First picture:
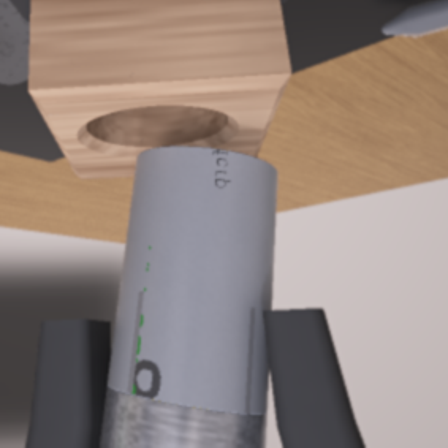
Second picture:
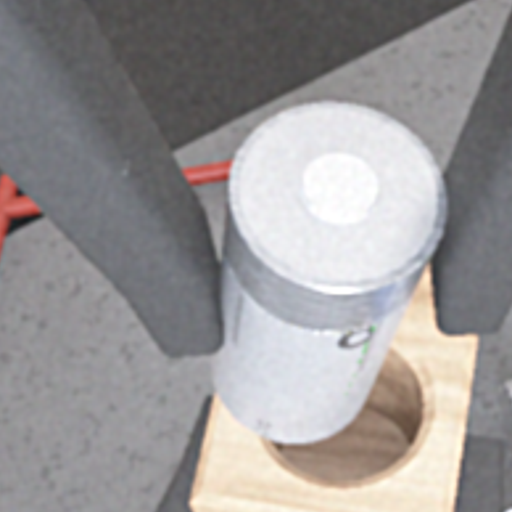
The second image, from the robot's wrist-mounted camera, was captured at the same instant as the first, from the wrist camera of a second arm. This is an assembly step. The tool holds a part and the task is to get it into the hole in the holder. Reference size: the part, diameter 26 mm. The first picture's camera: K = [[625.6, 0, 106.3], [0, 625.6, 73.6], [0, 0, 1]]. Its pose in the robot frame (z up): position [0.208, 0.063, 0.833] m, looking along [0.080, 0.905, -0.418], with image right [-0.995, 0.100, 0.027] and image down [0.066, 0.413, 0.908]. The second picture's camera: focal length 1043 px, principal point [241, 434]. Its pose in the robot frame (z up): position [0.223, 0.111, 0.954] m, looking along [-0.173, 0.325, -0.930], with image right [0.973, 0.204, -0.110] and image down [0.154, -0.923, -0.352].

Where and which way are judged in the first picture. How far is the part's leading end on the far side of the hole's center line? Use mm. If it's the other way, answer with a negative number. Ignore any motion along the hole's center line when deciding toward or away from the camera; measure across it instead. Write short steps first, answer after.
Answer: The first picture: tip at [206, 165], hole at [157, 134]
The second picture: tip at [291, 368], hole at [342, 401]
Let g be the gap along the axis, d the offset away from the first picture's camera, and s the offset to the right in the first picture
s ≈ 8.6 mm
In the first picture it looks 6.1 mm out along the axis: 0.95 g + 0.32 d - 0.01 s = 6.1
In the second picture it looks 5.6 mm out along the axis: 0.39 g + 0.91 d + 0.17 s = 5.6
Solving: g = 5.8 mm, d = 2.1 mm
Answer: 2.1
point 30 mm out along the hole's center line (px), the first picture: [168, 303]
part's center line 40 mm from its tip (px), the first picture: [185, 403]
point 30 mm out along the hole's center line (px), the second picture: [338, 316]
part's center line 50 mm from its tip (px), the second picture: [338, 191]
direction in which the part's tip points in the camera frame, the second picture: [-0.07, 0.35, 0.93]
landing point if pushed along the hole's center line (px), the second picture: [293, 383]
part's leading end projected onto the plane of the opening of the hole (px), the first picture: [203, 135]

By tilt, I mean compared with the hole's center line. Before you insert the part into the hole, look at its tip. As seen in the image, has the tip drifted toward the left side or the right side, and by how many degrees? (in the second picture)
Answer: The left side, 10 degrees
